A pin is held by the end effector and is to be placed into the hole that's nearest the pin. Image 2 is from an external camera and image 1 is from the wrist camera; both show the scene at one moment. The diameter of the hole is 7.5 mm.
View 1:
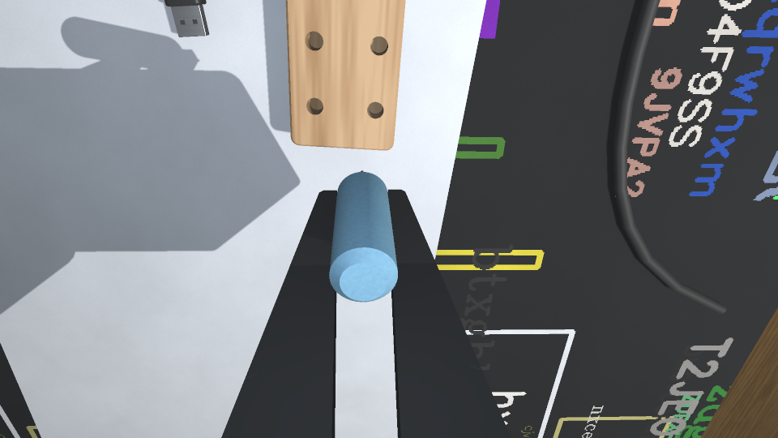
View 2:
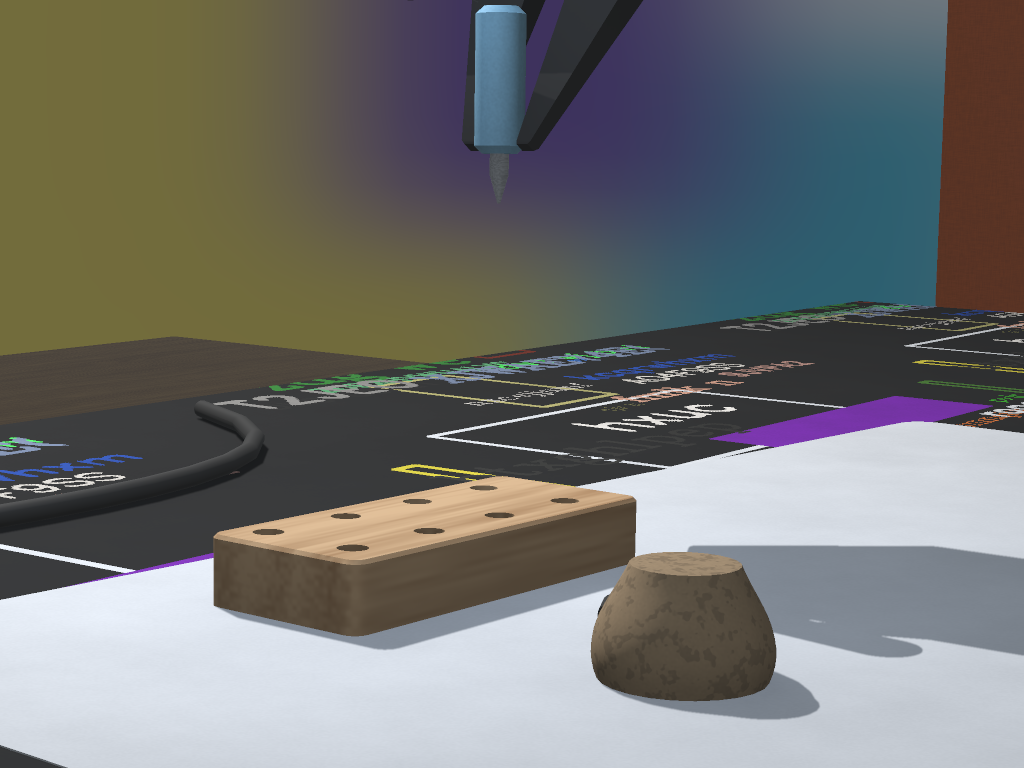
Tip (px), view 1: x=362, y=171
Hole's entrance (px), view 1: x=375, y=110
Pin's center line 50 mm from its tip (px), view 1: x=363, y=280
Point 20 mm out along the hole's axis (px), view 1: x=375, y=122
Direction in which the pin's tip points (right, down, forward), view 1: [-0.06, -0.51, 0.86]
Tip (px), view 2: x=498, y=203
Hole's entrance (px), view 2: x=483, y=487
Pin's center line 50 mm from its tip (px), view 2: x=501, y=9
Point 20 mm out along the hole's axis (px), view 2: x=484, y=413
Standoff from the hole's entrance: 75.7 mm
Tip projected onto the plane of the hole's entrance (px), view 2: x=494, y=490
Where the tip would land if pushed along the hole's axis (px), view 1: x=365, y=107
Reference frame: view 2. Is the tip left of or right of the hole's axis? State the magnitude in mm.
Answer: Right, 2.7 mm
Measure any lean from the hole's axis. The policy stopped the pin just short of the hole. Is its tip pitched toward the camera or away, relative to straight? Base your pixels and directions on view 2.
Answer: Its tip is pitched toward the camera.
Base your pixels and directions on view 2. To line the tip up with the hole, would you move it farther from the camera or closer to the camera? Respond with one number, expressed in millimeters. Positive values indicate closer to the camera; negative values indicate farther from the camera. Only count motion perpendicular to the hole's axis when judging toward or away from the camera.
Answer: -3.7
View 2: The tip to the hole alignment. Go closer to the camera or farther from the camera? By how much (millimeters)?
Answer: Farther, 3.7 mm
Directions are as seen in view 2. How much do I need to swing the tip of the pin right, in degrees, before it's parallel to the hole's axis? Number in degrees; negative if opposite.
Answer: 0
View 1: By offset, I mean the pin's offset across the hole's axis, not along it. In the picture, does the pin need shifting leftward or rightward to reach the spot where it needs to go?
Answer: It needs shifting rightward.
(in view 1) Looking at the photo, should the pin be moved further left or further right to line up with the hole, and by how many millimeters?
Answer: Further right, 4.3 mm
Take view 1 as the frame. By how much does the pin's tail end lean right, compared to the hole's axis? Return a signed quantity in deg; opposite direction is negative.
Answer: 2
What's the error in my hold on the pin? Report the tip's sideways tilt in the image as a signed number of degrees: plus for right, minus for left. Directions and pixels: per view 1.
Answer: -2°
